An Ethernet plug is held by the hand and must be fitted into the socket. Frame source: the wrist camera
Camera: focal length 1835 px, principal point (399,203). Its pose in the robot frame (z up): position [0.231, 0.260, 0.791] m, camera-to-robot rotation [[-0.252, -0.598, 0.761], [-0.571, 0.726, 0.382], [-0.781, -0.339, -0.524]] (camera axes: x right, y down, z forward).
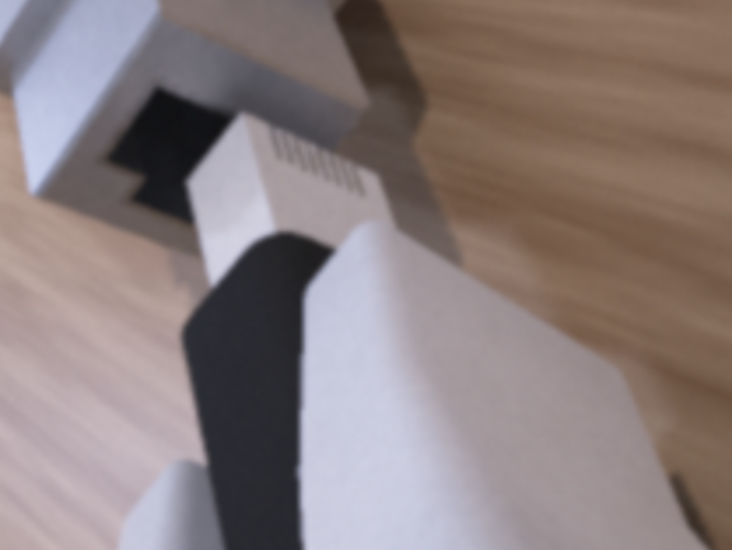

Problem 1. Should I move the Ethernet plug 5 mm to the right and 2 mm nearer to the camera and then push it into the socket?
Not yet. That move goes the wrong way. Move the Ethernet plug 5 mm to the left and 2 mm nearer to the camera. Then guide it straight in.

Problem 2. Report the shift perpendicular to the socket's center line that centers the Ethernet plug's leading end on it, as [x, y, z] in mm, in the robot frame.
[0.0, 2.0, 4.8]

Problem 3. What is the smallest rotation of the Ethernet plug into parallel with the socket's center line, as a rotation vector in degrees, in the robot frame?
[0, 0, 2]

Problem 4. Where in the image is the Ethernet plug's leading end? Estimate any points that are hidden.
(283,176)

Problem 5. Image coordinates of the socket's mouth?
(203,153)

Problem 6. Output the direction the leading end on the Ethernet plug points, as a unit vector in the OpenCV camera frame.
[-0.23, -0.63, 0.74]

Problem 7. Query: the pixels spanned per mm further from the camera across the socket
11.6

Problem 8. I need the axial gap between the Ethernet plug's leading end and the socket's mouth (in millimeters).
2 mm

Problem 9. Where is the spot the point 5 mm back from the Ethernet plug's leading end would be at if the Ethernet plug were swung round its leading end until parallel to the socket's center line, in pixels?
(298,220)

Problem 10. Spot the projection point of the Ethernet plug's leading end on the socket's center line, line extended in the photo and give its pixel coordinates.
(209,172)

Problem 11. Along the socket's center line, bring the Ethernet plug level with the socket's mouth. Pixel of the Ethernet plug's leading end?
(276,157)
